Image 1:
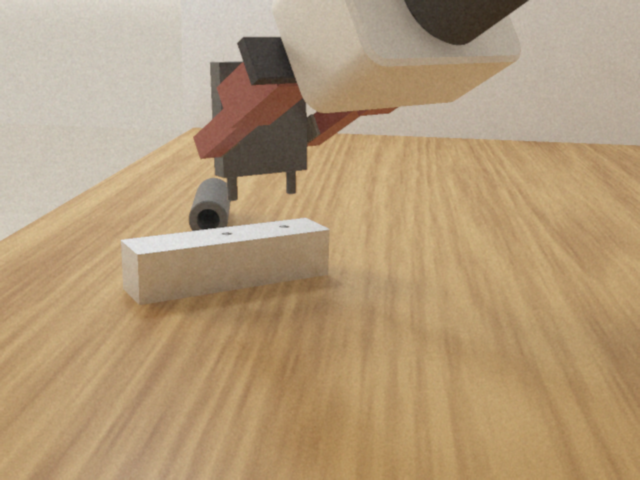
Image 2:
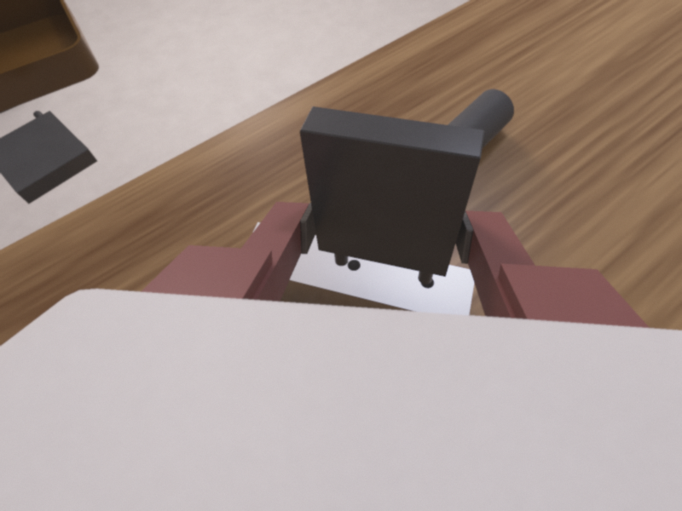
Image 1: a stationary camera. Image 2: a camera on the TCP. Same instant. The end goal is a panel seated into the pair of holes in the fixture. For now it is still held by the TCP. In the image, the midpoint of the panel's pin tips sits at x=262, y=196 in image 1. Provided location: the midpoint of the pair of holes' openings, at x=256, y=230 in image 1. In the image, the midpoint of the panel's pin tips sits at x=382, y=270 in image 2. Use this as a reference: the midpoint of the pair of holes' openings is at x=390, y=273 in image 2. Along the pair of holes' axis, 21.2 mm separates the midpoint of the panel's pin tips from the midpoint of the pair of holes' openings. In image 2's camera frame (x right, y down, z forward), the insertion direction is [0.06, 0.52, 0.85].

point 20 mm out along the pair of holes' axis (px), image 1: x=256, y=194
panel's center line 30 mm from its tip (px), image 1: x=261, y=140
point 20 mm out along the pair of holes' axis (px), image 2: x=392, y=250
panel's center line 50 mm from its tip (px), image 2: x=387, y=183
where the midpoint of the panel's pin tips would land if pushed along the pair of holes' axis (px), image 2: x=381, y=292
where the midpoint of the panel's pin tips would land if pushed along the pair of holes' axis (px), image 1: x=262, y=235

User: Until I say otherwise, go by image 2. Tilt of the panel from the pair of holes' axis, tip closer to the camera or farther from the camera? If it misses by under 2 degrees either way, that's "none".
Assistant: closer

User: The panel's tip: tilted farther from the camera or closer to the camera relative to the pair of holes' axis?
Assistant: closer

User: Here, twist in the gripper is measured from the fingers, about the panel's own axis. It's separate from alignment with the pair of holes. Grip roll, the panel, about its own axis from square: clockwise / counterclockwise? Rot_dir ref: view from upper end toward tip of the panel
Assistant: clockwise

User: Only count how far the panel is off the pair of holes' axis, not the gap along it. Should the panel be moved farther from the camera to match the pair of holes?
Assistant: Yes

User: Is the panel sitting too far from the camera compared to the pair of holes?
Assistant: No

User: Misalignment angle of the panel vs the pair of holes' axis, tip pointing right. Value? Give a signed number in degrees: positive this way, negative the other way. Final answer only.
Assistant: 0
